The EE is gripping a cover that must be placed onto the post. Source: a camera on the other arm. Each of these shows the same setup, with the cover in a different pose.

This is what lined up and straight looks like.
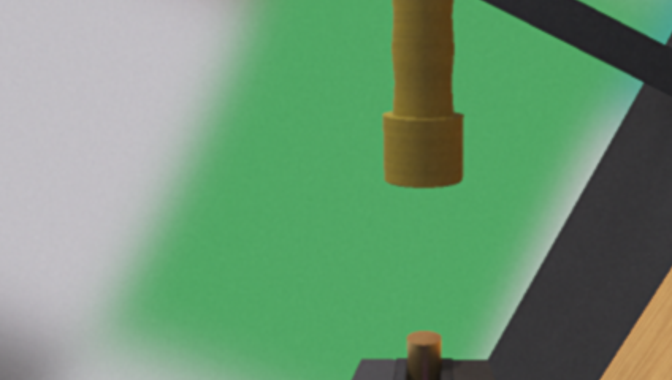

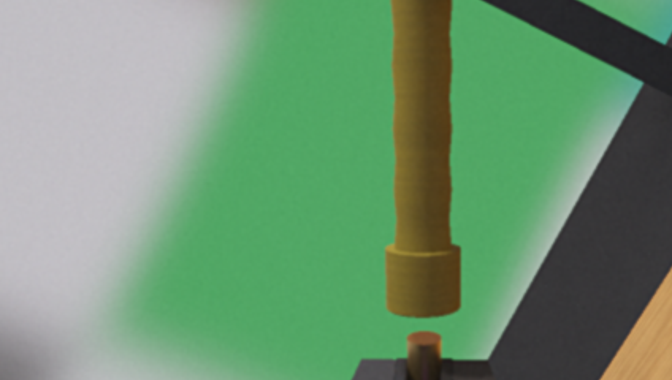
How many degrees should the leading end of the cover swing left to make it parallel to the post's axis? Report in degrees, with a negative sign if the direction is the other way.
0
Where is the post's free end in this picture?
[424, 337]
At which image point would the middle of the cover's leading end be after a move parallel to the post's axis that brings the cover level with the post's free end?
[423, 337]
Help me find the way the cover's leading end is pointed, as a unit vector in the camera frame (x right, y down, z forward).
[0.00, 0.98, 0.22]

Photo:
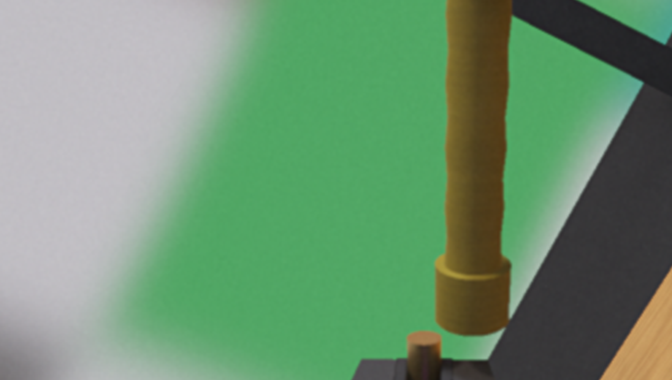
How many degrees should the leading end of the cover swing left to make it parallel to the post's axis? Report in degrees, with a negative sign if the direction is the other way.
0
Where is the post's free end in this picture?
[424, 337]
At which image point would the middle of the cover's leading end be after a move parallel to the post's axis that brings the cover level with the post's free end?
[471, 338]
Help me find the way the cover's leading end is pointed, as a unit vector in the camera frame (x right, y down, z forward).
[-0.01, 0.91, 0.41]

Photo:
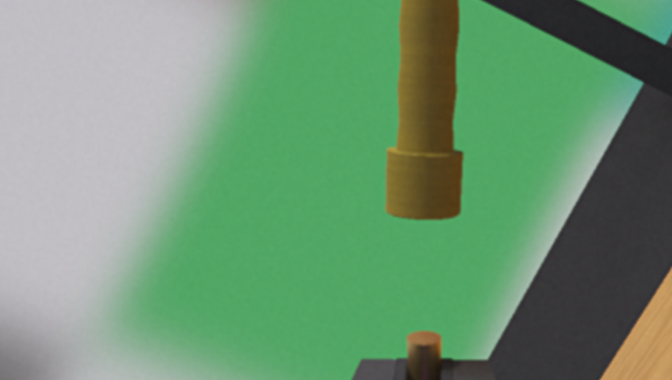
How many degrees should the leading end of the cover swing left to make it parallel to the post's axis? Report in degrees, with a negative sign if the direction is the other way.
-2
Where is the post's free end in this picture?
[424, 337]
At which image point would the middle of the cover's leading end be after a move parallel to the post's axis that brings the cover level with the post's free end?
[423, 328]
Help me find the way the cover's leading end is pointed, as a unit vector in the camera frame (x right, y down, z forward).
[-0.04, 0.96, 0.27]

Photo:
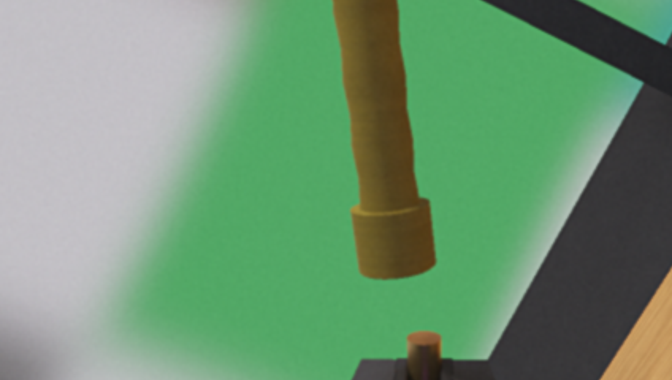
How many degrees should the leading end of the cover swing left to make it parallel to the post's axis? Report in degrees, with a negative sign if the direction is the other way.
6
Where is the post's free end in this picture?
[424, 337]
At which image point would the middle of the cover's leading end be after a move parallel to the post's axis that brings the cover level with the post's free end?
[399, 344]
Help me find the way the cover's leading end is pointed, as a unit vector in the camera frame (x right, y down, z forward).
[0.10, 0.95, 0.30]

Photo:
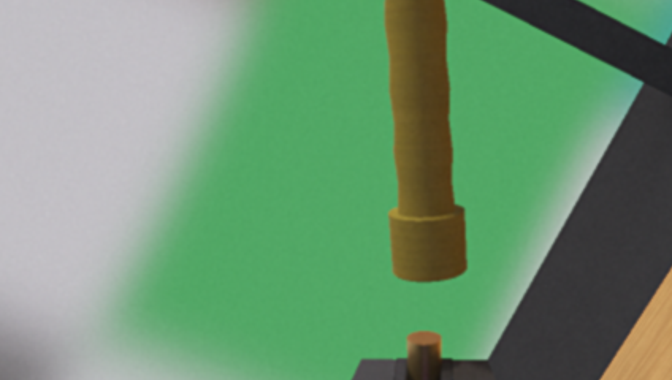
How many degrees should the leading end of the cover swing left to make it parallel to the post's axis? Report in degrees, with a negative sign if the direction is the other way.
3
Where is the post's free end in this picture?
[424, 337]
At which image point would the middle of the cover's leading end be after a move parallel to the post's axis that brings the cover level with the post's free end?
[430, 334]
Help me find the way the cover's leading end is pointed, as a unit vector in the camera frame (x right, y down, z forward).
[0.04, 0.95, 0.31]

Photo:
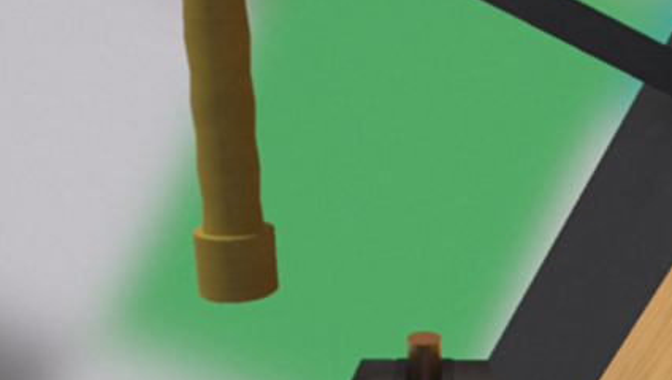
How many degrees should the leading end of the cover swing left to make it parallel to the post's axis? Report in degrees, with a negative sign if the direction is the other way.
0
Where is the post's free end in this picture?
[424, 337]
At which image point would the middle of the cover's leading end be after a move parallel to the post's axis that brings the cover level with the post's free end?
[244, 344]
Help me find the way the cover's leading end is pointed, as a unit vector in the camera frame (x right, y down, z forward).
[-0.01, 0.95, 0.31]

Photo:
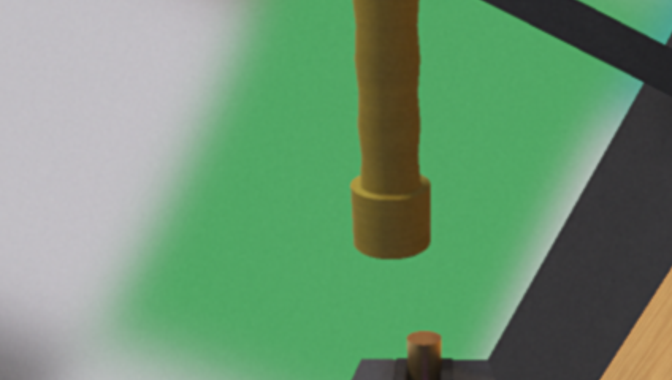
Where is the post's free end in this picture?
[424, 337]
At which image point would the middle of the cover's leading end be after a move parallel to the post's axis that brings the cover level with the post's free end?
[394, 337]
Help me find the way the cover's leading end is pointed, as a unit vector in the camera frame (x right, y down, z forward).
[-0.02, 0.88, 0.48]
